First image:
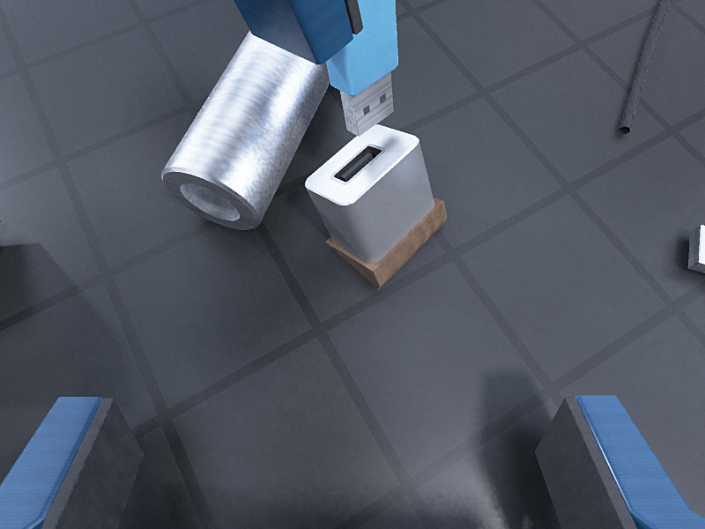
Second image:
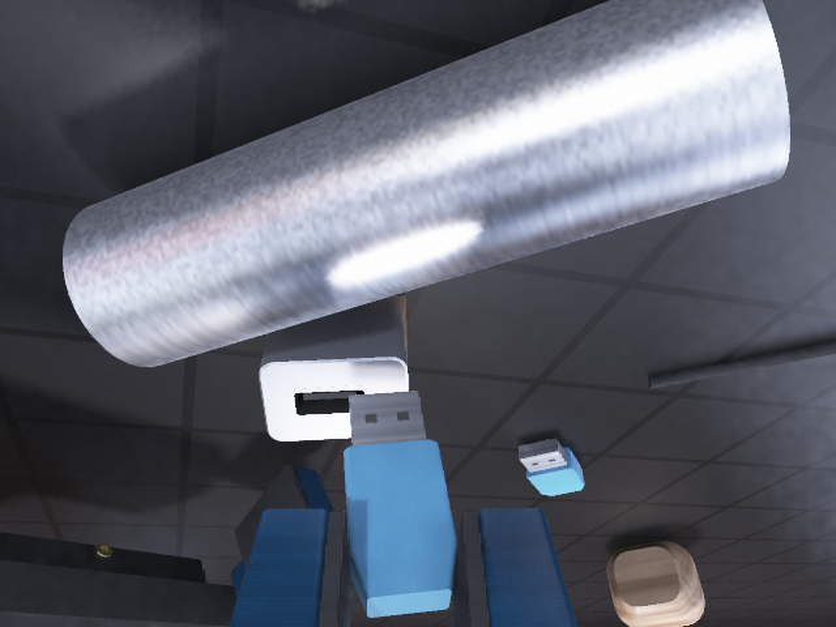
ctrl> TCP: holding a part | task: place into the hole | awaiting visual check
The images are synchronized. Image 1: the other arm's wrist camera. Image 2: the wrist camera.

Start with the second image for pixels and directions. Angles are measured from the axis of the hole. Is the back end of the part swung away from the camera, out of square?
Yes
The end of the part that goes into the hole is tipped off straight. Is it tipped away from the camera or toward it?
toward
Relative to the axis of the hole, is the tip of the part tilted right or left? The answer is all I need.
left
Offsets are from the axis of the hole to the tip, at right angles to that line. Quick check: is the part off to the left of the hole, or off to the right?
It's off to the right.
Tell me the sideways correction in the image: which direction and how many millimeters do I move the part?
Left, 9.5 mm
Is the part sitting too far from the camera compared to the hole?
No
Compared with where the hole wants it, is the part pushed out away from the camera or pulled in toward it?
Pulled in
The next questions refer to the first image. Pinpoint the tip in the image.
(370,120)
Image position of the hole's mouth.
(357,163)
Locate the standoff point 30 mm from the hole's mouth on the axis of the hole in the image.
(311,41)
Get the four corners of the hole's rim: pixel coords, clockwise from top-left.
(332,176), (368,145), (382,150), (346,182)
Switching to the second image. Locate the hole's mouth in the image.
(330,402)
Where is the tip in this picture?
(383,400)
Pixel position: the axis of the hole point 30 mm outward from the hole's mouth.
(320,530)
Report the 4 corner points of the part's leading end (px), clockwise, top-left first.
(348,394), (418,389), (417,406), (349,411)
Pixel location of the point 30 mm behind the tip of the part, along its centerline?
(403,560)
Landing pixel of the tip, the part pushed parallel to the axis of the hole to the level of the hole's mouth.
(383,385)
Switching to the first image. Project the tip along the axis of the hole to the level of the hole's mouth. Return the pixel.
(375,136)
